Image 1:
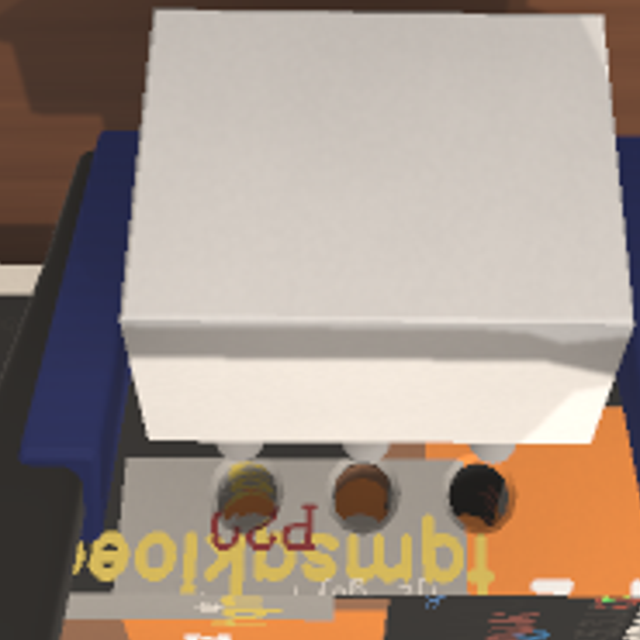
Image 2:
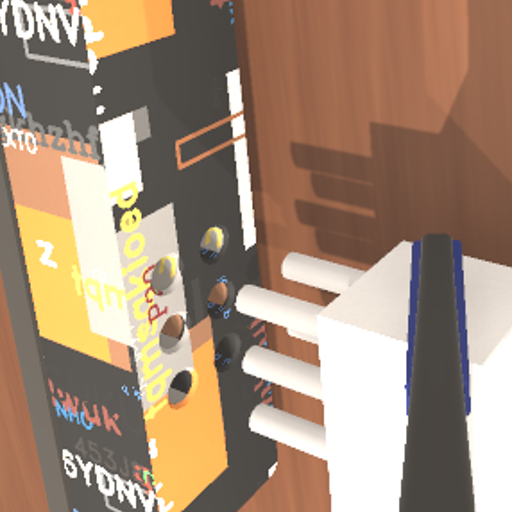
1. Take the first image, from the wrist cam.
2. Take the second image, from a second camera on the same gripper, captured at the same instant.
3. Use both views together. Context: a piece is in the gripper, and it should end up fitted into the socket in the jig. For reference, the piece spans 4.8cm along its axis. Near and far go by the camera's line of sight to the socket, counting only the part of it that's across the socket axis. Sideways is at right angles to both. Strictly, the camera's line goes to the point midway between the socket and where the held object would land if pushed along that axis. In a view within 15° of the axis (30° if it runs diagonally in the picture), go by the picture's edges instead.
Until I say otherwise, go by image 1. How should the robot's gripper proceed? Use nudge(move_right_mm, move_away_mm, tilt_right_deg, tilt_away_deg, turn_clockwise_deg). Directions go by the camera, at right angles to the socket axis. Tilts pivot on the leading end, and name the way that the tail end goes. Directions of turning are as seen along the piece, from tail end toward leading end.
nudge(0.0, -0.1, 0, 0, 0)
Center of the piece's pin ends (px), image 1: [366, 370]
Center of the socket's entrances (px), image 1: [363, 430]
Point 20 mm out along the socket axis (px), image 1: [367, 364]
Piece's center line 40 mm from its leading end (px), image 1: [376, 197]
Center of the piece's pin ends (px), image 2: [274, 340]
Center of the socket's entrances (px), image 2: [198, 315]
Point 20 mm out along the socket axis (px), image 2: [283, 344]
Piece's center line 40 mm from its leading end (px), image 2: [474, 407]
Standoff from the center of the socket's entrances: 17.8 mm
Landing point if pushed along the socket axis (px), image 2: [199, 315]
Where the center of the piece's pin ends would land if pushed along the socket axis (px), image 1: [363, 429]
